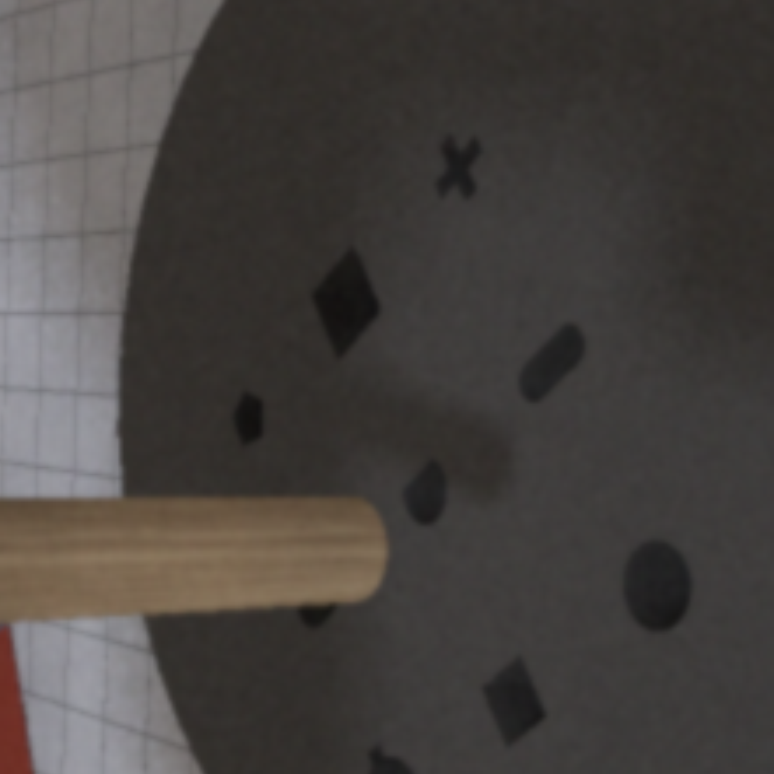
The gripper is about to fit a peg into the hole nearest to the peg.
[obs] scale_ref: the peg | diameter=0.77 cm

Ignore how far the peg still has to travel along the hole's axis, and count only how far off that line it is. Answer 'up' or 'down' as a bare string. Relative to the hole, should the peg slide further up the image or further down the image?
down
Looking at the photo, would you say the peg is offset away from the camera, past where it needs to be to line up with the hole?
No
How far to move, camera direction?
2 mm away from the camera.
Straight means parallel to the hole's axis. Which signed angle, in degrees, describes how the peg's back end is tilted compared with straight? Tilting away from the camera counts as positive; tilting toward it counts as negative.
-2°
